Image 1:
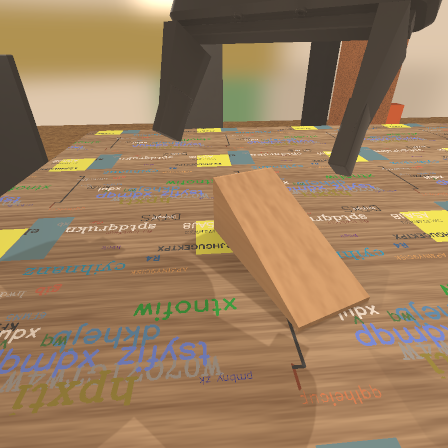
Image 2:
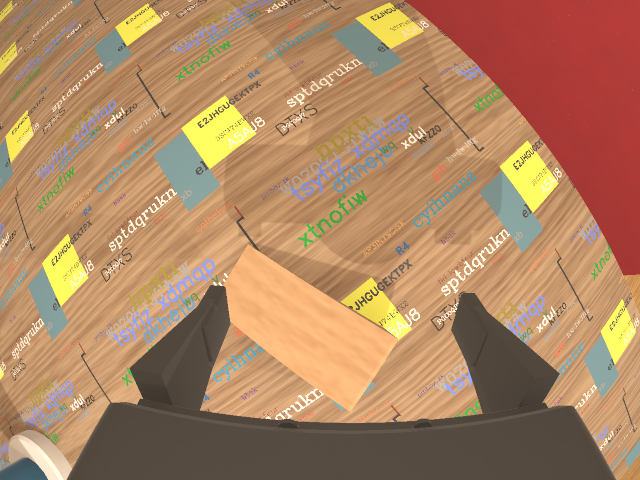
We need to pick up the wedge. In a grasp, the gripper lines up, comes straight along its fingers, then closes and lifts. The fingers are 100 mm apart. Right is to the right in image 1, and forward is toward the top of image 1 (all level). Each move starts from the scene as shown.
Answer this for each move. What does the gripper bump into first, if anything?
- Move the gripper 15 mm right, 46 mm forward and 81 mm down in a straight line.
The wedge
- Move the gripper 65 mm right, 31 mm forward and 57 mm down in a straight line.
Nothing
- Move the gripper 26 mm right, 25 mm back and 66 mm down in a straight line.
The wedge
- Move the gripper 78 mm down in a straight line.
The wedge
